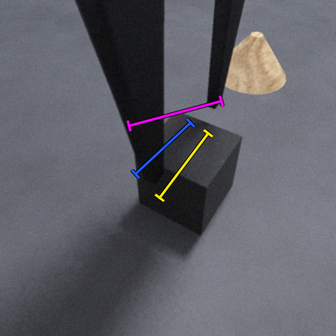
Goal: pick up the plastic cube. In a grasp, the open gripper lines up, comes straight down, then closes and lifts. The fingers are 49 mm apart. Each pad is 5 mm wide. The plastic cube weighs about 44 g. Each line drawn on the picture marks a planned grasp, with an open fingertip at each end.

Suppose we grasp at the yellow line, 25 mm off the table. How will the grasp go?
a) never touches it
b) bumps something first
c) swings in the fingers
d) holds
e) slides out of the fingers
d
